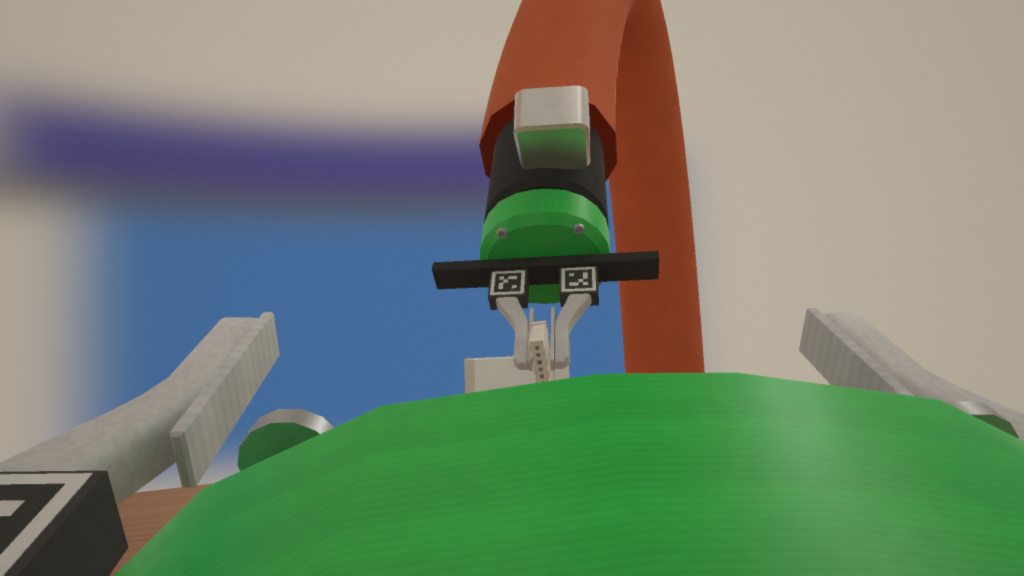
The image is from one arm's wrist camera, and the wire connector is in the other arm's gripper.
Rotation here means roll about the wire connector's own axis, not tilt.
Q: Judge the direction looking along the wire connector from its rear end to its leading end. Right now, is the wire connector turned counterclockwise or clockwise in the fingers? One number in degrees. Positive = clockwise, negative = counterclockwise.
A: 5
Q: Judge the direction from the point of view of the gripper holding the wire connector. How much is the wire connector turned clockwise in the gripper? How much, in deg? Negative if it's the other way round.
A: 5
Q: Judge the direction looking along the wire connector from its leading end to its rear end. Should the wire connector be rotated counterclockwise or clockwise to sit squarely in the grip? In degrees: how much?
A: 5° clockwise
